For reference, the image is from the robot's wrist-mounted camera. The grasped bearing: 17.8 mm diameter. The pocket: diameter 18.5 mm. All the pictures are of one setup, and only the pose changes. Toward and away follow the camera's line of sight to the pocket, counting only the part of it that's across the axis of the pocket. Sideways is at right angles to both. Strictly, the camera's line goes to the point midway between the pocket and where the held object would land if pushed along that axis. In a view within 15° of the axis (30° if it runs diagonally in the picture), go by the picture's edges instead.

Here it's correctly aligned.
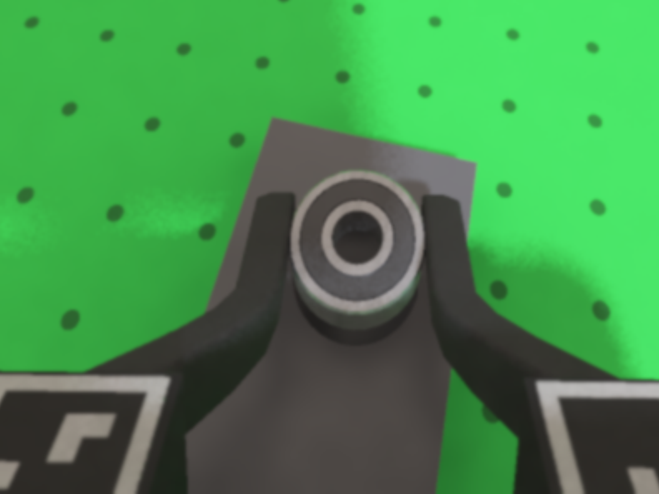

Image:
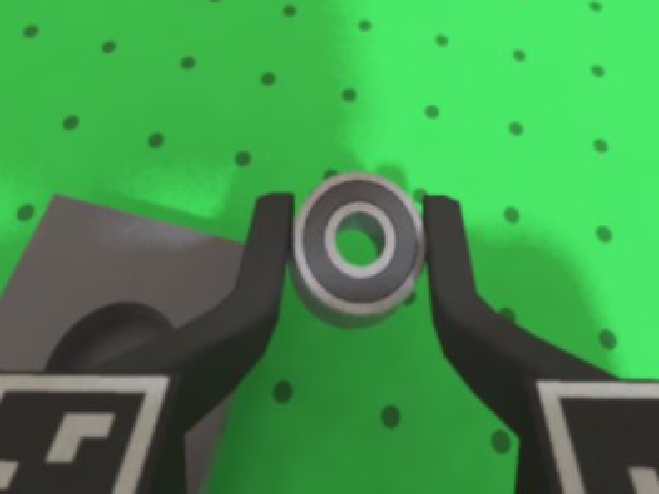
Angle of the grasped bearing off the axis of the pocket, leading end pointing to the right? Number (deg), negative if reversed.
-5
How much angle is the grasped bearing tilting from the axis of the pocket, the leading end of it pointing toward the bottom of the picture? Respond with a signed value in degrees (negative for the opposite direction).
-1
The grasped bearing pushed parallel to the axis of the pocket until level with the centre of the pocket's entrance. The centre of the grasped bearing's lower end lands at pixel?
[349, 274]

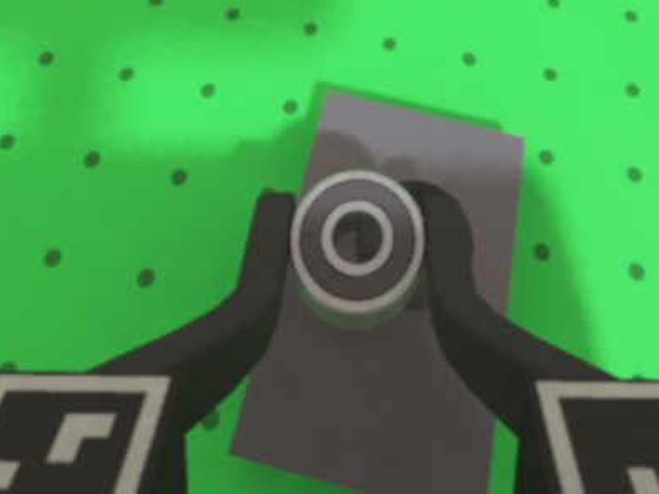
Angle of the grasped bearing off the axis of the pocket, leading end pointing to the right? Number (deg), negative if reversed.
1
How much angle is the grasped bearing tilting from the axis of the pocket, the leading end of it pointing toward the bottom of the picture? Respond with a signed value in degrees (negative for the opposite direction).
9
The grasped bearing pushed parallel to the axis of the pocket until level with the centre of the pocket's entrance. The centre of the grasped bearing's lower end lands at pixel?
[355, 268]

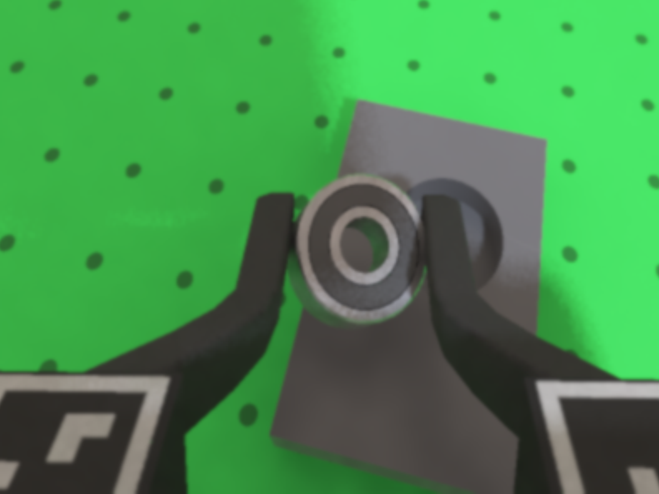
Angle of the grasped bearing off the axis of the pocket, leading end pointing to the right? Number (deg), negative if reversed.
-16
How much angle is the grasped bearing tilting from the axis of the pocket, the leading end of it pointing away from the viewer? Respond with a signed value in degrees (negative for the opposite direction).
6
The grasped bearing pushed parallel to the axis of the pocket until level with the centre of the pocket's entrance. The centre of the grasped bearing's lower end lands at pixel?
[349, 287]

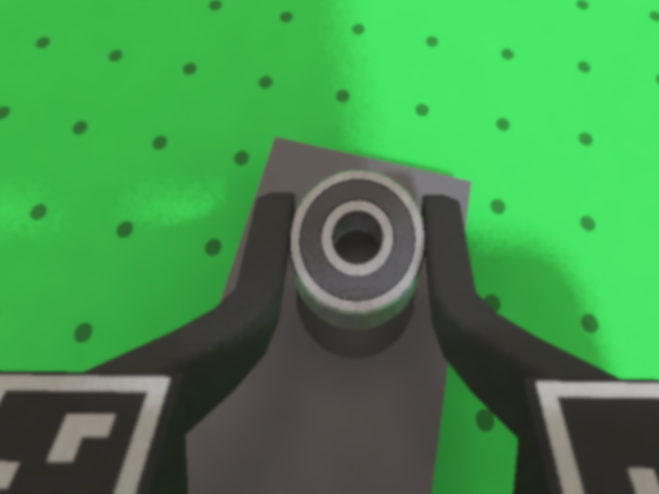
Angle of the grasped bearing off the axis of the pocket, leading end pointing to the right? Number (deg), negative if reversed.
0
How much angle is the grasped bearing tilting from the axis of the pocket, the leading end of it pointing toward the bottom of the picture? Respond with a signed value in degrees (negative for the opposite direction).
0
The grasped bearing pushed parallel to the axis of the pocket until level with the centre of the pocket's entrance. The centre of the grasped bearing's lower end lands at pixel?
[356, 286]

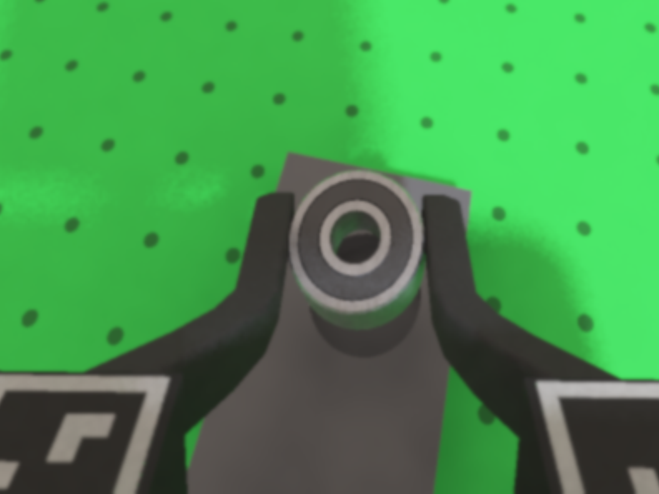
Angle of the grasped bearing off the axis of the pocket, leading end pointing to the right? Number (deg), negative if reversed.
4
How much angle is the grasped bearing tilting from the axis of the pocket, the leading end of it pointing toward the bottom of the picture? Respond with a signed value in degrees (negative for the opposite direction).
0
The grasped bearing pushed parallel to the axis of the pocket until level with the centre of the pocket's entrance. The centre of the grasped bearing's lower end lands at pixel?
[364, 305]

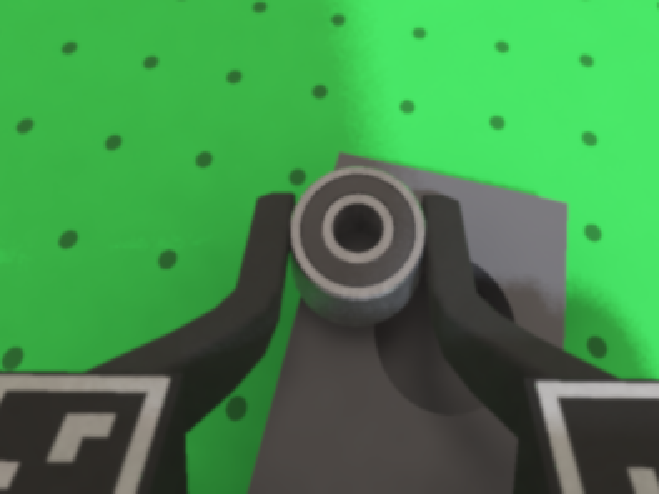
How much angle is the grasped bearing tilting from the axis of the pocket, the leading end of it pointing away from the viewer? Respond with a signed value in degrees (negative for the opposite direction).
-7
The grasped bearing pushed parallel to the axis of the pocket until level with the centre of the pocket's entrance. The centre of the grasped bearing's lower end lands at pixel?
[356, 259]

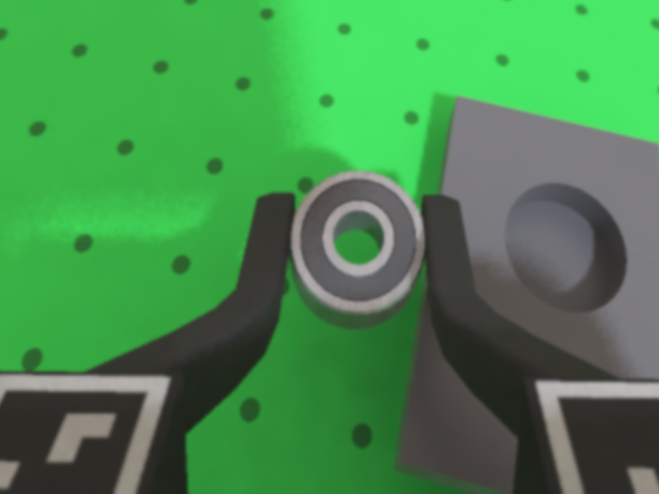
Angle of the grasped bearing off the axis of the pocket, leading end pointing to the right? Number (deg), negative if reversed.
0
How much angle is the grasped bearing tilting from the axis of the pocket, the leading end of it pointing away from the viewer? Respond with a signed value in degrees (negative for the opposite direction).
0
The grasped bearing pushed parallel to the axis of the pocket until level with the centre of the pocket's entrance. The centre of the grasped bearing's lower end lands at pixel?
[352, 269]
